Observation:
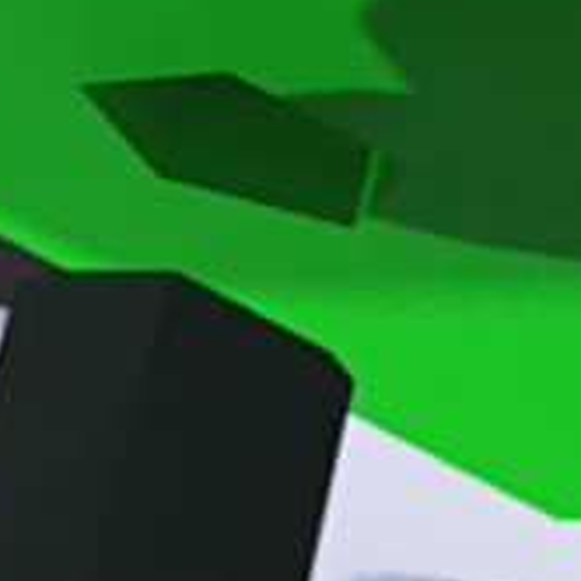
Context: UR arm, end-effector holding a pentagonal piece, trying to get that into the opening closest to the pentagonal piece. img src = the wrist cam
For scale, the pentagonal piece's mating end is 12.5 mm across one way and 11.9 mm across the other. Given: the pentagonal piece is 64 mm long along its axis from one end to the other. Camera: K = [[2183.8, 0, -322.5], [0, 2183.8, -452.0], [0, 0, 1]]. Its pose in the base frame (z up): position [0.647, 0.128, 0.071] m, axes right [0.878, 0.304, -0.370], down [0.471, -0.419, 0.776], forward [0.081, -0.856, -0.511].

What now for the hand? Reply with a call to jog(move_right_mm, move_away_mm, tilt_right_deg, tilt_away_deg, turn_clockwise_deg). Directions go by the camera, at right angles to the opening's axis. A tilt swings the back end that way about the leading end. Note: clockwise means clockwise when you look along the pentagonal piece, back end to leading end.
jog(0.2, -0.1, 0, 0, 0)
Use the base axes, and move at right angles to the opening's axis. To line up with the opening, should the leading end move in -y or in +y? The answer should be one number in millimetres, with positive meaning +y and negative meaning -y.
0.1
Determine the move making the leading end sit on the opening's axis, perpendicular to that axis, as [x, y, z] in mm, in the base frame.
[0.1, 0.1, 0.0]
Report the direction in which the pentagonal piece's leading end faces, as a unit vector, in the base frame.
[0.01, 0.00, -1.00]
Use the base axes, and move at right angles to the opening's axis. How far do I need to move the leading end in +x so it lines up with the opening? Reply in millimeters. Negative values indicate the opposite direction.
0.1
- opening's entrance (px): x=243, y=147
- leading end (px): x=192, y=325
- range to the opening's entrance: 9.2 cm
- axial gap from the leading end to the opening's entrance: 7.3 mm
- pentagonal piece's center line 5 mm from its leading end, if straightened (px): x=158, y=456
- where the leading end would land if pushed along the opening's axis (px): x=239, y=146
